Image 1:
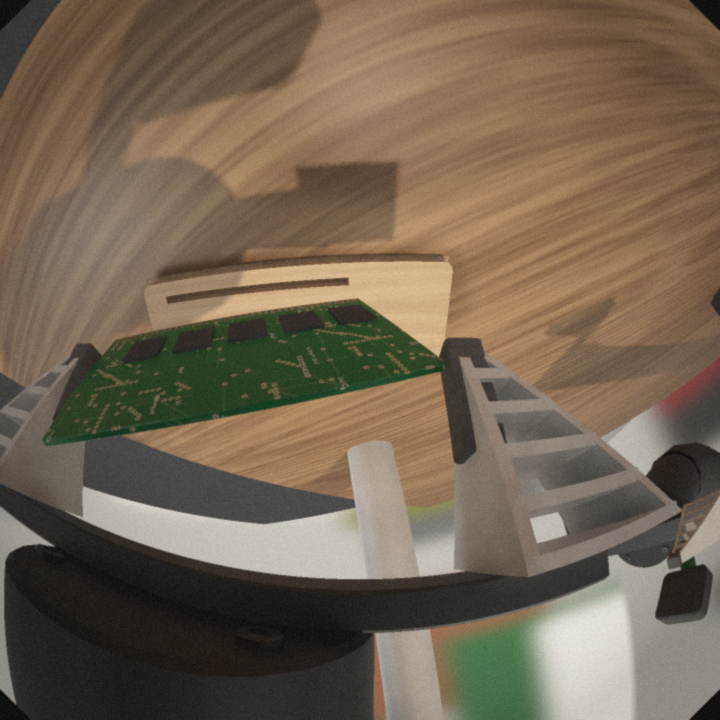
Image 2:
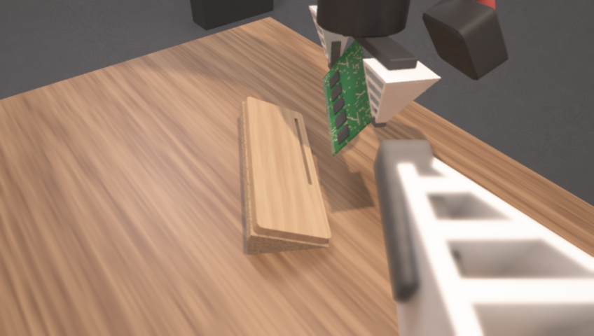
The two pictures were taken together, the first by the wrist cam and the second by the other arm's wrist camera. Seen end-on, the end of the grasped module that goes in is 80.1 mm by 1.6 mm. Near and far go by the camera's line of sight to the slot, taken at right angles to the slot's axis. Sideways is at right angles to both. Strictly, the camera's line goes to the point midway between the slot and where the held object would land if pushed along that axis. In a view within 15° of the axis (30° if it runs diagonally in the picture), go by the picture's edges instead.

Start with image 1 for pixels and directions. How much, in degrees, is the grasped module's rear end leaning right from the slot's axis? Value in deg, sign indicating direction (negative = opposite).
7
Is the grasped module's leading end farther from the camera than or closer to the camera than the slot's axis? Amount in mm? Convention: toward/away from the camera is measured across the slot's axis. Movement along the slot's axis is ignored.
2 mm closer
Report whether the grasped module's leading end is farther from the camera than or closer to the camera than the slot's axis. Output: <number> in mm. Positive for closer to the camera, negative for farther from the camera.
2
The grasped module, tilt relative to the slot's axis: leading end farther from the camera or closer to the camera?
farther
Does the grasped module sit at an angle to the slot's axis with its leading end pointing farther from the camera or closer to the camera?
farther
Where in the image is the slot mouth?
(252, 288)
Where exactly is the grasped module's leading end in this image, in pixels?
(233, 318)
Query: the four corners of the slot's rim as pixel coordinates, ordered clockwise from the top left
(165, 296), (348, 277), (348, 285), (167, 304)
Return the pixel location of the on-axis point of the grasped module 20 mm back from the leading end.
(232, 342)
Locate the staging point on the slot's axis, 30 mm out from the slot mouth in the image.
(239, 313)
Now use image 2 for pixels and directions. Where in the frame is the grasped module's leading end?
(327, 115)
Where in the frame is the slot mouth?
(302, 148)
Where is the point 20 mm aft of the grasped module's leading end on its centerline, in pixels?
(342, 98)
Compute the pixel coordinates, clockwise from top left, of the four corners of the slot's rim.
(294, 117), (297, 118), (312, 185), (308, 184)
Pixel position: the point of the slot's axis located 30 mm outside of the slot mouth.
(319, 122)
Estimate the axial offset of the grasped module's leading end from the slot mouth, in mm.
39
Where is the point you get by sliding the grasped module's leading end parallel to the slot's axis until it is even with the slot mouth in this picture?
(304, 149)
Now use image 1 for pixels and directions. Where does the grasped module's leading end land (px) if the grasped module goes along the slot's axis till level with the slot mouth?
(252, 284)
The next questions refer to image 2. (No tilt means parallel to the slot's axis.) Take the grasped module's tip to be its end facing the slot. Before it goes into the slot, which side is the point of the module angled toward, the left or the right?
It's angled toward the left.
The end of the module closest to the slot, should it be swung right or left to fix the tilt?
It should be swung right.
